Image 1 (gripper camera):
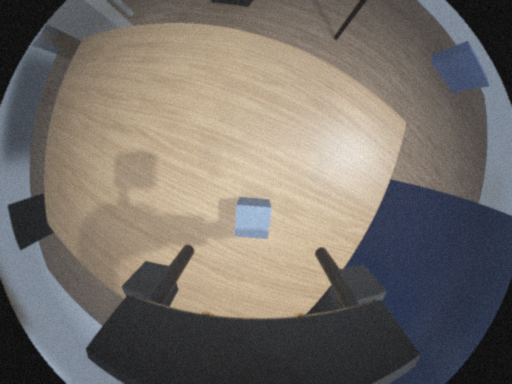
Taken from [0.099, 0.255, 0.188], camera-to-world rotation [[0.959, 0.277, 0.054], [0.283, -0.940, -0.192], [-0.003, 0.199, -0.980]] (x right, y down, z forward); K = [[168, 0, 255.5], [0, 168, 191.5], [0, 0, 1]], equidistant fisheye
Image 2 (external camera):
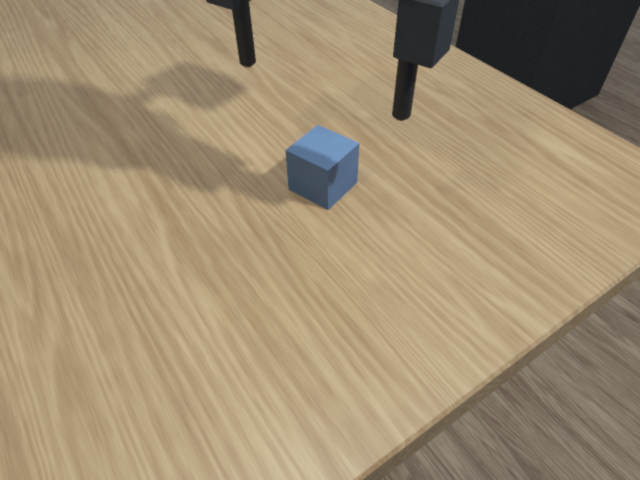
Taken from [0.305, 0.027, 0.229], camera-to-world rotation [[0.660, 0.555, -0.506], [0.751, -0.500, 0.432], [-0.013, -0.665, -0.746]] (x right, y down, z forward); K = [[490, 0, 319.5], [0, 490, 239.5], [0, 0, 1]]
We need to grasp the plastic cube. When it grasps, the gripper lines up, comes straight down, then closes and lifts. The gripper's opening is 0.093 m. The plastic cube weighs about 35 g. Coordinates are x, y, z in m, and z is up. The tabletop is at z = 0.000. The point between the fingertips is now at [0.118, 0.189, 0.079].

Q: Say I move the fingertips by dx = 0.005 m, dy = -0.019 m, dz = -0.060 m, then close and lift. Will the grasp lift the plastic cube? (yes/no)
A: no
